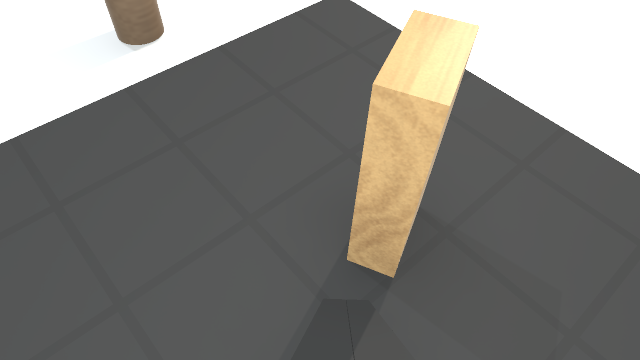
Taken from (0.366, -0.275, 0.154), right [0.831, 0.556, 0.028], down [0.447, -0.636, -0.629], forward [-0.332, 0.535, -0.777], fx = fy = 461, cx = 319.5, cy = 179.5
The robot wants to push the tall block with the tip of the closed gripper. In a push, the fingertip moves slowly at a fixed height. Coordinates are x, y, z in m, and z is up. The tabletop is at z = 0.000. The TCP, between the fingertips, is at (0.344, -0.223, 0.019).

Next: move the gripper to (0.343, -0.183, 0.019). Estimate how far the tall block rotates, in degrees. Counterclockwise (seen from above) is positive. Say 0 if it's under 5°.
25

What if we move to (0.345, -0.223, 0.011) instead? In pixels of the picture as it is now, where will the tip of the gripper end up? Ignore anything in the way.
(344, 329)
